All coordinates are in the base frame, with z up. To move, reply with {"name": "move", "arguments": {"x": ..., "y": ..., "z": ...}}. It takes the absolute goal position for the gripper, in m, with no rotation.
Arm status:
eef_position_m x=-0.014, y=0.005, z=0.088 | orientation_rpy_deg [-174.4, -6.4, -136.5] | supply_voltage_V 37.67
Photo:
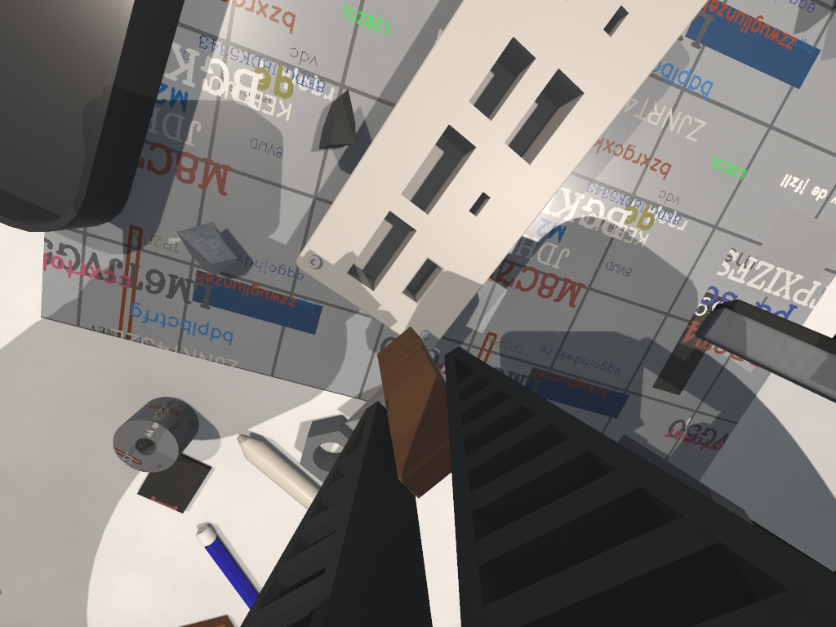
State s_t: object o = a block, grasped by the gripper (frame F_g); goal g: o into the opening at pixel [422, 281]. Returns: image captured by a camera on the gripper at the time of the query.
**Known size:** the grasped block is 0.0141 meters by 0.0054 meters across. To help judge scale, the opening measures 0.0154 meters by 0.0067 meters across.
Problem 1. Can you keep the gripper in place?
{"name": "move", "arguments": {"x": -0.014, "y": 0.005, "z": 0.088}}
